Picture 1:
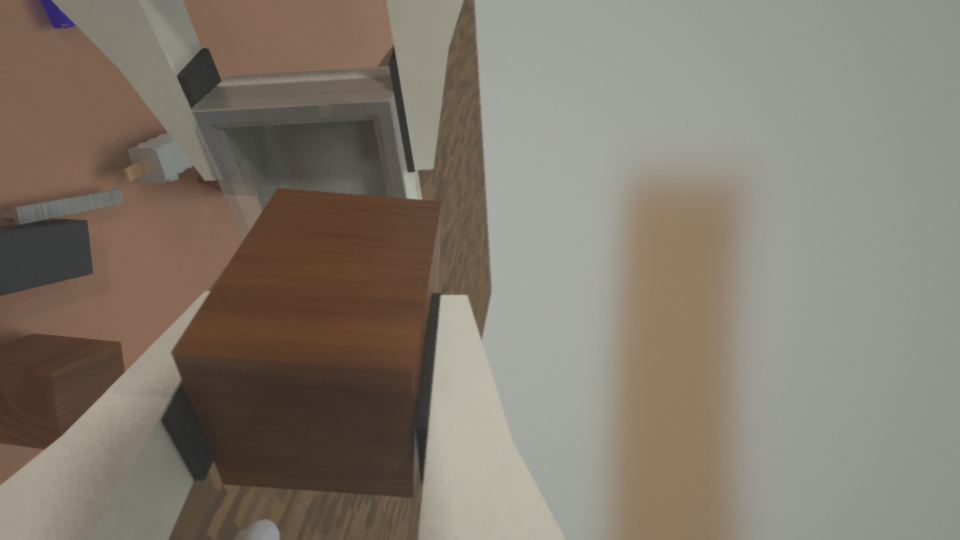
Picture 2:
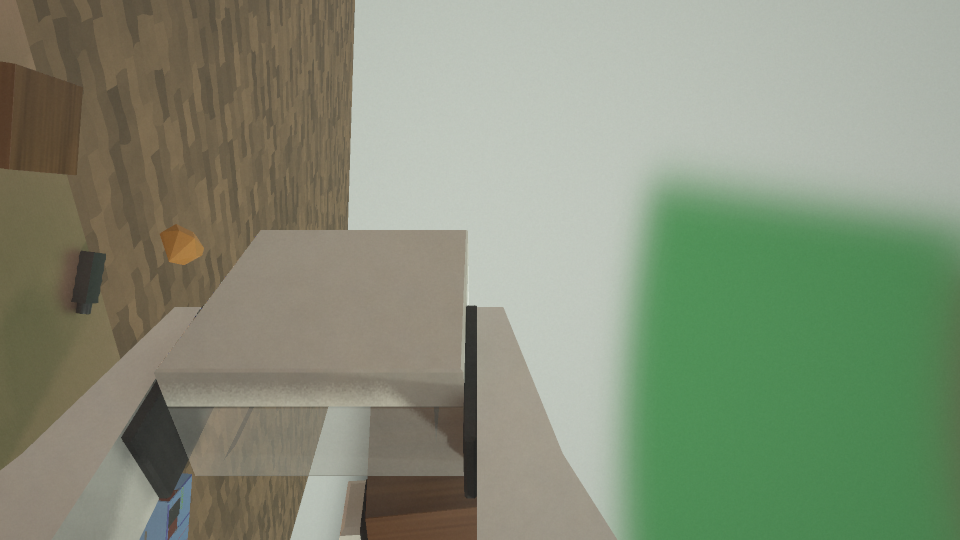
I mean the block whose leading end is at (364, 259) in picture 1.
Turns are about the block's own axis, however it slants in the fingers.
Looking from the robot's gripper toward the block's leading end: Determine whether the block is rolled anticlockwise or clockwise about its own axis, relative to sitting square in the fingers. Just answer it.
Clockwise

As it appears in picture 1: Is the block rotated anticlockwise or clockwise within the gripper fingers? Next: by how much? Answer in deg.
Clockwise, 3°
